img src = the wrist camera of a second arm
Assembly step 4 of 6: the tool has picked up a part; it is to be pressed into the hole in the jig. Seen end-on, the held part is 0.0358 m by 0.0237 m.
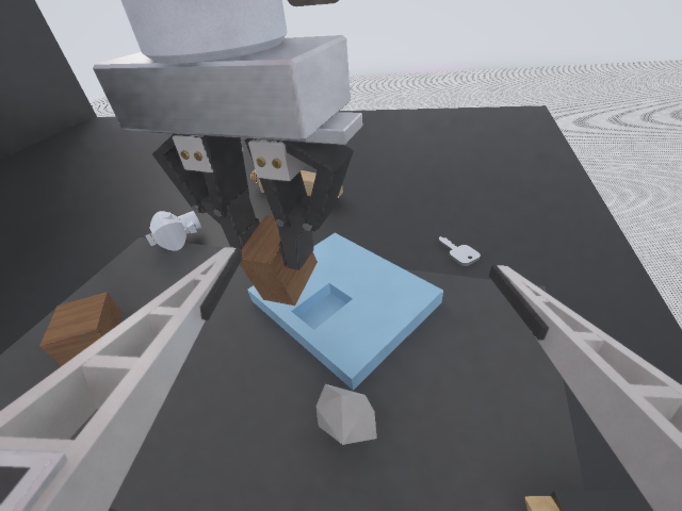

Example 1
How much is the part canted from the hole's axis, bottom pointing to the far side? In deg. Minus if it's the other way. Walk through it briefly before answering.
Bottom at [291, 280]
30 mm back along its center line: [274, 249]
If it were straight, that would be at [281, 244]
The difference has a component of 2.5 px to the near side
At about 0.99 px/mm, that's 2.5 / 0.99 = 2.5 mm
Its top leans asin(2.5 / 30) = 5° that way, so its bottom points to the far side
Answer: +5

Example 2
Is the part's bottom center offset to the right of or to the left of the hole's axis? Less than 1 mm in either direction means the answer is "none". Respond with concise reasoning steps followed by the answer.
Bottom at [291, 280], hole at [322, 304]
Gap along the axis ≈ 33.6 mm
Pushed straight in, it lands at [300, 314]
Its miss has a component of 23.6 px left
Scale that way ≈ 1.39 px/mm
Offset = 23.6 / 1.39 = 17.0 mm
Answer: left

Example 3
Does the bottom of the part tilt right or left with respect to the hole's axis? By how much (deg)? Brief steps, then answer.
Bottom at [291, 280]
30 mm back along its center line: [274, 249]
If it were straight, that would be at [281, 244]
The difference has a component of 8.1 px left
At about 1.7 px/mm, that's 8.1 / 1.7 = 4.8 mm
Its top leans asin(4.8 / 30) = 9° that way, so its bottom points right
Answer: right, 9°

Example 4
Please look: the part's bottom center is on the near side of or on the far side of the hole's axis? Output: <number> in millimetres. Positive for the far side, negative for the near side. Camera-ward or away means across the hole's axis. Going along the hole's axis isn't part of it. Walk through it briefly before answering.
Bottom at [291, 280], hole at [322, 304]
Gap along the axis ≈ 33.6 mm
Pushed straight in, it lands at [300, 314]
Its miss has a component of 4.0 px to the near side
Scale that way ≈ 1.02 px/mm
Offset = 4.0 / 1.02 = 3.9 mm
Answer: -3.9

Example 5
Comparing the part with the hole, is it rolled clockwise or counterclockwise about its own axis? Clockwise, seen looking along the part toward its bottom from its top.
counterclockwise

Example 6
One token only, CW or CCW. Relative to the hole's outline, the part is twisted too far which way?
CCW
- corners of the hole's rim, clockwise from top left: [290, 311], [329, 282], [352, 298], [314, 330]
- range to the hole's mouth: 25.7 cm
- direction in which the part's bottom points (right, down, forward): [0.23, 0.67, 0.71]
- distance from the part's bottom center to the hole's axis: 17.4 mm
